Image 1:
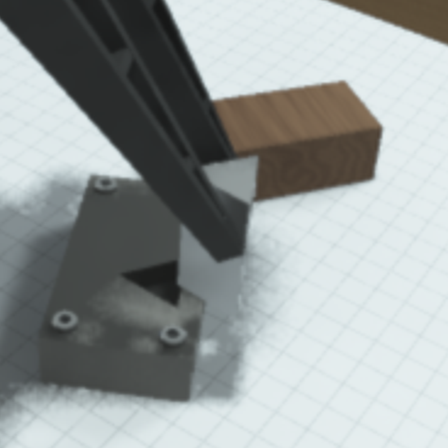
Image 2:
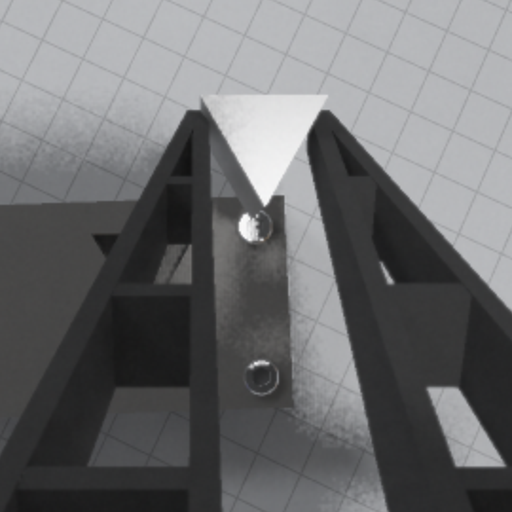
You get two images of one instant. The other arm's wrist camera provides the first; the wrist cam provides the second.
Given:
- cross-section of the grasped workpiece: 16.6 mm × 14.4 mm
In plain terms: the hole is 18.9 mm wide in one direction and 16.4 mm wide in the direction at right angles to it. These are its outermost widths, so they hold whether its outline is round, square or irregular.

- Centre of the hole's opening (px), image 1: (161, 279)
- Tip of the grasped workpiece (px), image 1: (219, 290)
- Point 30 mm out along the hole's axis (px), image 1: (165, 185)
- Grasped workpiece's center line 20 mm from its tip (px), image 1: (226, 222)
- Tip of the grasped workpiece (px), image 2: (250, 161)
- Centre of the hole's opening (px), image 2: (144, 262)
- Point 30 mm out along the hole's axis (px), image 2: (133, 259)
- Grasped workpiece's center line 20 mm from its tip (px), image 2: (258, 144)
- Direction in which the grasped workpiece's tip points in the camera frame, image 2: [0.00, 0.13, 0.99]
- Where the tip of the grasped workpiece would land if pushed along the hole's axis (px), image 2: (245, 172)
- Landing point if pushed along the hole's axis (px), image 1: (214, 340)
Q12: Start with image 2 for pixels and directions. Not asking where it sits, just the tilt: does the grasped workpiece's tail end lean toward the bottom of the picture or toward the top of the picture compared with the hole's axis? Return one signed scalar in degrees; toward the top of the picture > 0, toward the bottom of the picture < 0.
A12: 0
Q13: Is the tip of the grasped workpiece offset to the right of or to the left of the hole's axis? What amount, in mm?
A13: 18 mm right
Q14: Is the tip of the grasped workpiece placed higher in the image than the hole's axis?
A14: Yes
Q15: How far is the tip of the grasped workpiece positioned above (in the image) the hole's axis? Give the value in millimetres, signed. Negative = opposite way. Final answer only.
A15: 16
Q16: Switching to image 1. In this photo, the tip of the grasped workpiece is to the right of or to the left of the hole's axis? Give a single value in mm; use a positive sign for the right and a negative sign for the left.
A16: 14
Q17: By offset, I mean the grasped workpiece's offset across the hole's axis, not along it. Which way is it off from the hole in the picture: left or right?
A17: Right
